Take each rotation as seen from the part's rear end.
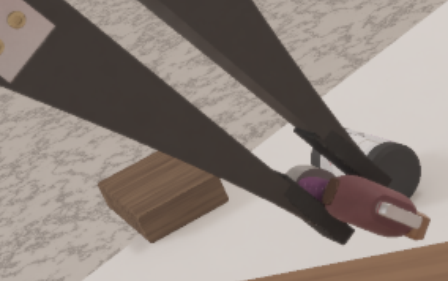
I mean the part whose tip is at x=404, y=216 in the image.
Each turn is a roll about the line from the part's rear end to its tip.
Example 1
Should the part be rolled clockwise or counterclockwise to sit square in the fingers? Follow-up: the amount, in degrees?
Counterclockwise, 16°
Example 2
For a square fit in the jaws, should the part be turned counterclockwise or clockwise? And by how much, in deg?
Counterclockwise, 16°
